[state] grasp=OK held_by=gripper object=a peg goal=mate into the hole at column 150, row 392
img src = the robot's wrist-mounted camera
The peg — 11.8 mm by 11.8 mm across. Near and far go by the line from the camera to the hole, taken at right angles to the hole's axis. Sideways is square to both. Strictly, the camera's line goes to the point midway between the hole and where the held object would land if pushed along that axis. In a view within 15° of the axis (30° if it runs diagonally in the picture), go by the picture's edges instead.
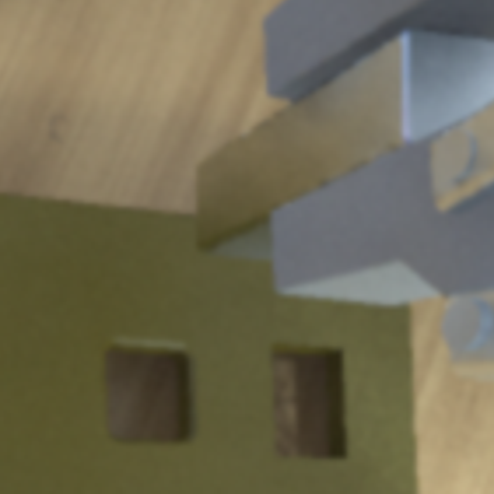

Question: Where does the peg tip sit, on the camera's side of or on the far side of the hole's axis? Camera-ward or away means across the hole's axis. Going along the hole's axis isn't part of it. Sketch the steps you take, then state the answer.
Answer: Tip at x=236, y=211, hole at x=150, y=392
Gap along the axis ≈ 14.3 mm
Pushed straight in, it lands at x=178, y=245
Its miss has a component of 87.7 px away from the camera
Scale that way ≈ 6.43 px/mm
Offset = 87.7 / 6.43 = 13.6 mm
Final answer: far side
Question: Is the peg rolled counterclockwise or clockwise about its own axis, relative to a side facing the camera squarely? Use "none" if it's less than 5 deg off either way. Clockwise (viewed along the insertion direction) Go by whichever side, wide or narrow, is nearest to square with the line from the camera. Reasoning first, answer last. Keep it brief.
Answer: Across its tip, its midline runs from x=236, y=164 to x=237, y=258
Square to the camera, that would run from x=215, y=168 to x=257, y=254
So it's rolled about 29° clockwise
Final answer: clockwise
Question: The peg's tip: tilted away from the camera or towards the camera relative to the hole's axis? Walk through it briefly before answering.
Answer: If it were straight, the peg would be seen about 37° from end-on
It's seen about 34° from end-on
Its rear end leans 37 - 34 = 3° towards the camera, so its tip points away from the camera
Final answer: away
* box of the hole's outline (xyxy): [106, 341, 193, 441]
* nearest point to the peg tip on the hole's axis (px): x=208, y=368
